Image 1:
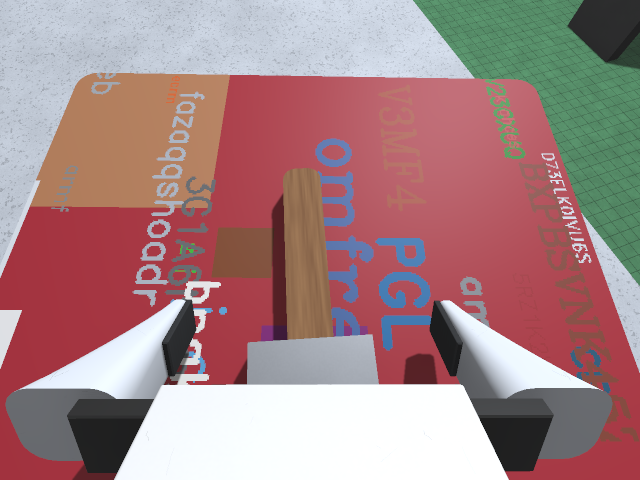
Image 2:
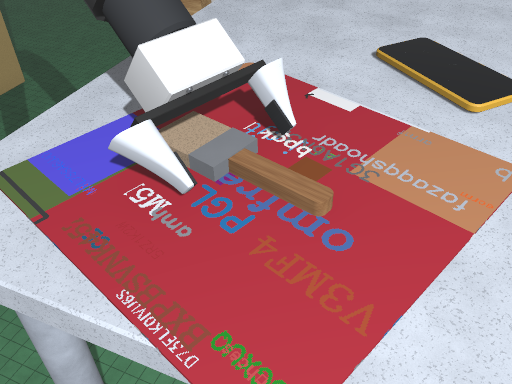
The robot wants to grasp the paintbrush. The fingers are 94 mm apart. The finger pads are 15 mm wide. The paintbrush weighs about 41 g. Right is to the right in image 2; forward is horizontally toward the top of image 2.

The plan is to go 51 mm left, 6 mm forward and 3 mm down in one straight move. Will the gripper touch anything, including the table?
Yes.
